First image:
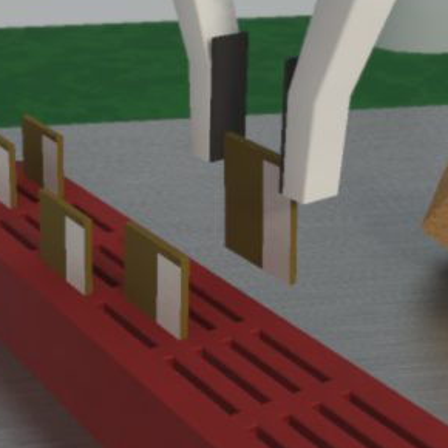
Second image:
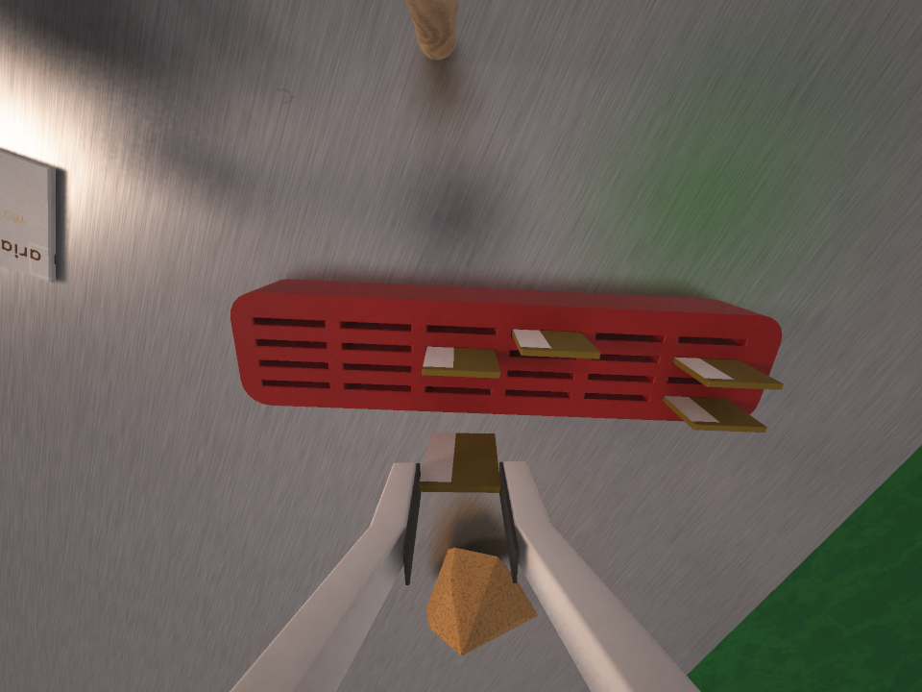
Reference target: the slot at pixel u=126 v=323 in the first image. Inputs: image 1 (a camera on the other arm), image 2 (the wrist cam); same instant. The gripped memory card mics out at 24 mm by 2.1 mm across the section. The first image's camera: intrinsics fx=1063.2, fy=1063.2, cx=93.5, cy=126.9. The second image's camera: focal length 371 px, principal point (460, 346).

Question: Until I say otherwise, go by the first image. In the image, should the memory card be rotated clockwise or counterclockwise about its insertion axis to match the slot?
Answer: clockwise
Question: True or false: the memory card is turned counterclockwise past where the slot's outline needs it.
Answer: True
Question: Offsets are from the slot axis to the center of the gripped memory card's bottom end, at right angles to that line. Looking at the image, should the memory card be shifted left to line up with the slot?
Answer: Yes
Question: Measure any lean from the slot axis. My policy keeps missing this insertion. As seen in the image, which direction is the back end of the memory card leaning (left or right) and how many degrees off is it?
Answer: Left, 2.3 degrees
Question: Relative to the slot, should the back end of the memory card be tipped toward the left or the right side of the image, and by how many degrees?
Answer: Toward the right side, 2.3 degrees
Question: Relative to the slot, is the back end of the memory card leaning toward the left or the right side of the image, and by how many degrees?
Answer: Toward the left side, 2.3 degrees
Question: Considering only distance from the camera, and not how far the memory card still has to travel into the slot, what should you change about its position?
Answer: Move it closer to the camera
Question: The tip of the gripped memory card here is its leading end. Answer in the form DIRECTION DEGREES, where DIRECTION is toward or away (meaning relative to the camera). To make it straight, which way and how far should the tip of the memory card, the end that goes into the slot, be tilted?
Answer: toward 5.0
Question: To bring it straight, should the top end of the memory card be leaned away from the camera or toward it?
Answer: Lean it 5.0 degrees away from the camera.
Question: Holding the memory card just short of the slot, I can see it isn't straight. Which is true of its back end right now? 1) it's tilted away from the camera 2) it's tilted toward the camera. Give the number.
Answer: 2
